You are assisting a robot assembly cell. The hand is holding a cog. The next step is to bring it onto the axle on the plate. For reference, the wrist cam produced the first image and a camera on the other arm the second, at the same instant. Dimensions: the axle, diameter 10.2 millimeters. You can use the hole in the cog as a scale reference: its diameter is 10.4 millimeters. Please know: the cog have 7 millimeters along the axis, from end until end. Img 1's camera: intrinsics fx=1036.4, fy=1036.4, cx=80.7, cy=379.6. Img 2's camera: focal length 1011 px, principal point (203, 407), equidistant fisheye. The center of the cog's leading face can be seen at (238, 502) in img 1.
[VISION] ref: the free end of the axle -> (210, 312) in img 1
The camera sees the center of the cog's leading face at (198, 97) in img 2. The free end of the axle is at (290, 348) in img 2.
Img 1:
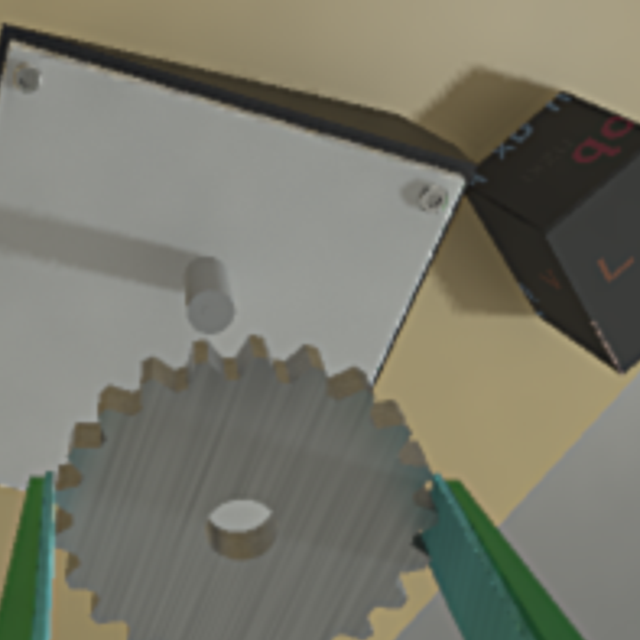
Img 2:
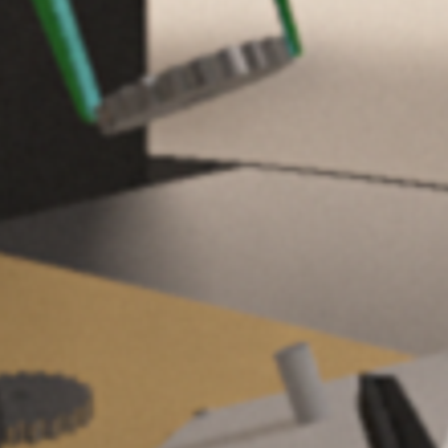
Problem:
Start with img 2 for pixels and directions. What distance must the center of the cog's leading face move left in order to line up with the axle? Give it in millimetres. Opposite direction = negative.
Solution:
0.0
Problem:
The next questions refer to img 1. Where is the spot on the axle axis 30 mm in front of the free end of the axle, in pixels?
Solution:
(219, 375)
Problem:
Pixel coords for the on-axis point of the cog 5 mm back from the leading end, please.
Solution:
(240, 521)
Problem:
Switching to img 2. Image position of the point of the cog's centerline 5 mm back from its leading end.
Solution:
(191, 80)
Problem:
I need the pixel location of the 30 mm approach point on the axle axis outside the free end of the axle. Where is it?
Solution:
(253, 246)
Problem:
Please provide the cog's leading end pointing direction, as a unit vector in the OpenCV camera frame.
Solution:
[0.36, 0.91, 0.21]
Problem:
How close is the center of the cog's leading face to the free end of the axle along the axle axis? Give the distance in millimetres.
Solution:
72.9 mm
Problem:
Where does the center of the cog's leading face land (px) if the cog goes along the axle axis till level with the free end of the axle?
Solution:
(290, 348)
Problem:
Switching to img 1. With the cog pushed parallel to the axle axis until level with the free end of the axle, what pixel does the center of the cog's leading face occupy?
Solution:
(210, 312)
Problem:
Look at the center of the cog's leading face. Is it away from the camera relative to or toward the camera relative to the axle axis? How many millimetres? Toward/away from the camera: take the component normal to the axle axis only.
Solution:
Away, 0.1 mm
